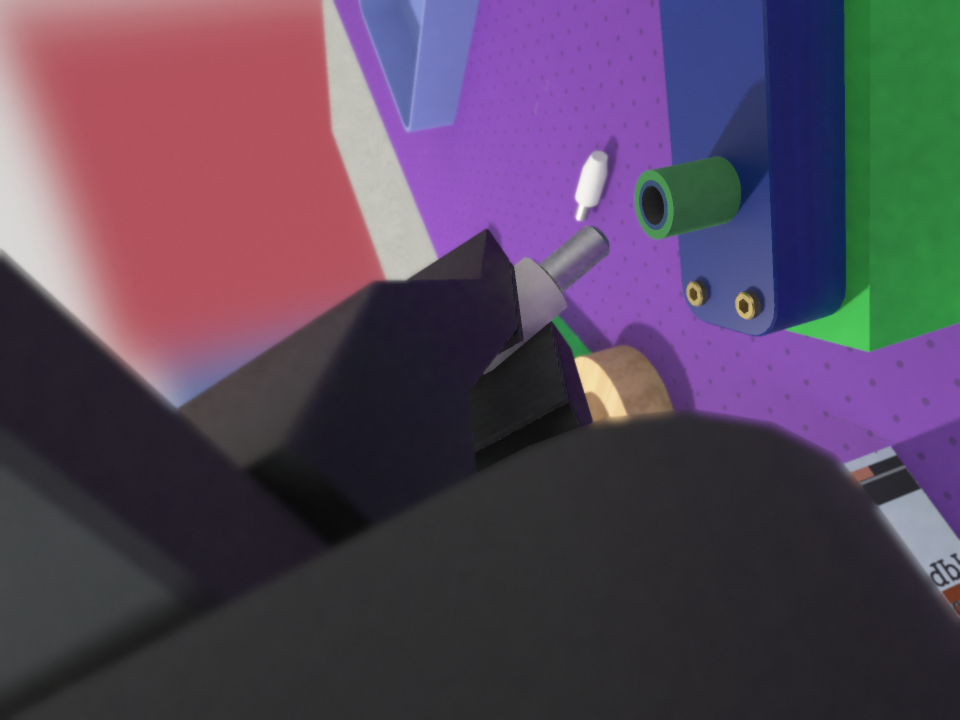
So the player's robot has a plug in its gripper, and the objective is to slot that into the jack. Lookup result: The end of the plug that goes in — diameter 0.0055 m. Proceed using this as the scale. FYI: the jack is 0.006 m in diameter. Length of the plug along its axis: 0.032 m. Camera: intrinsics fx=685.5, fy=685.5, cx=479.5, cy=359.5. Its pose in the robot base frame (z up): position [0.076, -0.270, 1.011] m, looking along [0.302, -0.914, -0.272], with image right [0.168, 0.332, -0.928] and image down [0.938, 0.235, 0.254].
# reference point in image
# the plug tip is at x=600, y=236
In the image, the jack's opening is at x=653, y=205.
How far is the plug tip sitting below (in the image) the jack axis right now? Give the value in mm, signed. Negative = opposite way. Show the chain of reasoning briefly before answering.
Tip at x=600, y=236, jack at x=653, y=205
Gap along the axis ≈ 9.8 mm
Pushed straight in, it lands at x=657, y=223
Its miss has a component of 18.7 px toward the bottom of the picture
Scale that way ≈ 6.61 px/mm
Offset = 18.7 / 6.61 = 2.8 mm
Final answer: 2.8
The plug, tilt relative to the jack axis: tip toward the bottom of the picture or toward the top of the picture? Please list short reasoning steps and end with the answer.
Tip at x=600, y=236
10 mm back along its center line: x=550, y=278
If it were straight, that would be at x=540, y=250
The difference has a component of 30.1 px toward the bottom of the picture
At about 6.86 px/mm, that's 30.1 / 6.86 = 4.4 mm
Its tail end leans asin(4.4 / 10) = 26° that way, so its tip points toward the top of the picture
Final answer: up
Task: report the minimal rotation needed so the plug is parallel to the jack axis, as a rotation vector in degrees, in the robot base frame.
[-2, -27, 0]
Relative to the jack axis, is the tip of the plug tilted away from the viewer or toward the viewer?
toward
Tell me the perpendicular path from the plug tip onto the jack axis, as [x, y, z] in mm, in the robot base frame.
[-2.7, -0.7, 0.0]
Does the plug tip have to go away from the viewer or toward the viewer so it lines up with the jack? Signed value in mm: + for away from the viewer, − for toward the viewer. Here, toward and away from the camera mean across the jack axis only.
0.3
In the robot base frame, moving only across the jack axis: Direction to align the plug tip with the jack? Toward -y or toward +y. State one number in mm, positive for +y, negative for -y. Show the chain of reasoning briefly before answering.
Move toward the bottom of the picture ≈ -2.8 mm, along [0.99, 0.16, 0.00]
Move away from the viewer ≈ 0.3 mm, along [0.16, -0.99, 0.00]
y: -2.8 × 0.16 + 0.3 × -0.99 = -0.7 mm
Final answer: -0.7
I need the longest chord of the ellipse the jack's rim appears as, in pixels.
40 px
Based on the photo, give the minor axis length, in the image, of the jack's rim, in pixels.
22 px
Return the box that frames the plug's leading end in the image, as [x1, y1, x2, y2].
[592, 226, 609, 246]
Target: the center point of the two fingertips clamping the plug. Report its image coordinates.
x=476, y=325
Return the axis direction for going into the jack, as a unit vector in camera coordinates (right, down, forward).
[0.93, -0.25, 0.27]
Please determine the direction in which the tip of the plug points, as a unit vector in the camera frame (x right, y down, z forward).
[0.76, -0.64, 0.07]
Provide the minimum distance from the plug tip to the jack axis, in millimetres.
2.8 mm
